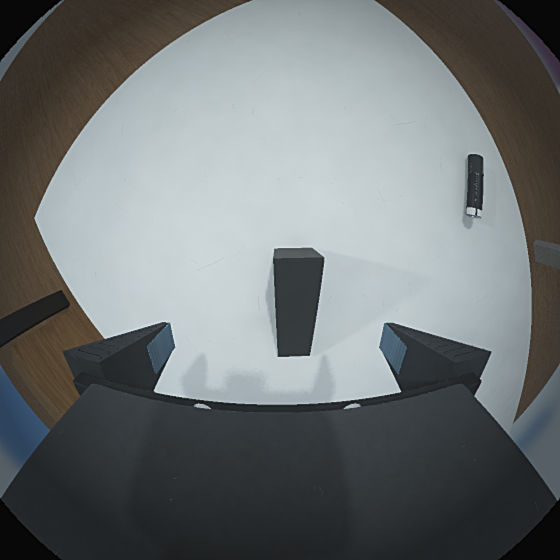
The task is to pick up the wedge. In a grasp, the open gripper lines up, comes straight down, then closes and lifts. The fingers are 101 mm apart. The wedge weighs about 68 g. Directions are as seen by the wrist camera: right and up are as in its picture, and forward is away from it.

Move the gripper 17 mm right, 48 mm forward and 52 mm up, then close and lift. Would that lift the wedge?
Yes.
